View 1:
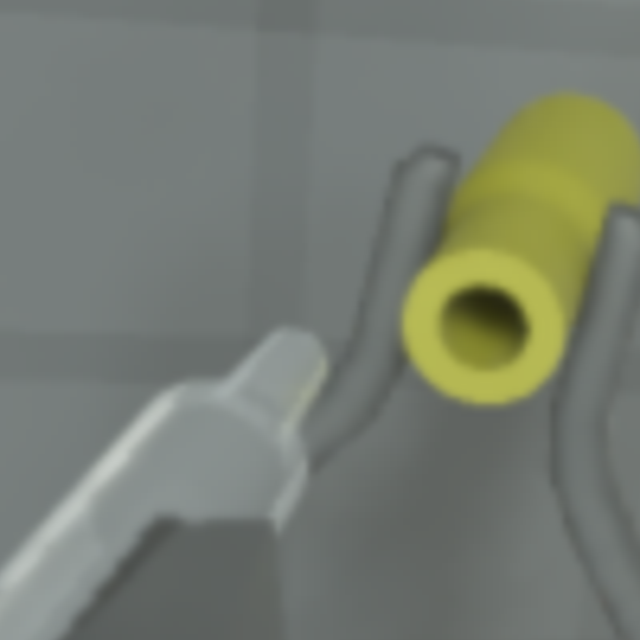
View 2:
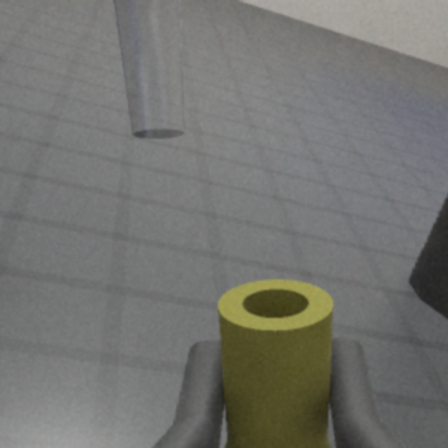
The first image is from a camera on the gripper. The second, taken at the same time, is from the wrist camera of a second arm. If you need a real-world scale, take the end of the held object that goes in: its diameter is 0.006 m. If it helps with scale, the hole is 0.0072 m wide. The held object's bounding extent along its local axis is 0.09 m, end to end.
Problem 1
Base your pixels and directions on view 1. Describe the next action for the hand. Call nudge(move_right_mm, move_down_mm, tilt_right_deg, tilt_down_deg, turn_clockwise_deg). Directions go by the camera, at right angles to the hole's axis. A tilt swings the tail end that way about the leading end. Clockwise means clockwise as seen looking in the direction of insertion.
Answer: nudge(10.2, 2.9, -1, 0, 0)
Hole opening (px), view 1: [483, 327]
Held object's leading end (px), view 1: [292, 362]
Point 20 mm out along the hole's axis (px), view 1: [436, 412]
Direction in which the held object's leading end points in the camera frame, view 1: [-0.02, -0.34, 0.94]
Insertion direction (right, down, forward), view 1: [0.00, -0.35, 0.94]
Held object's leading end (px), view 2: [158, 133]
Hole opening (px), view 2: [275, 302]
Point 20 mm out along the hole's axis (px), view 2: [272, 103]
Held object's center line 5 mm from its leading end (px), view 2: [153, 74]
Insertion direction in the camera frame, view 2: [0.02, 0.84, 0.54]
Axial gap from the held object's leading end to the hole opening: 17.7 mm
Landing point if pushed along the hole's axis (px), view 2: [177, 305]
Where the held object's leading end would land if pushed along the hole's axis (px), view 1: [349, 291]
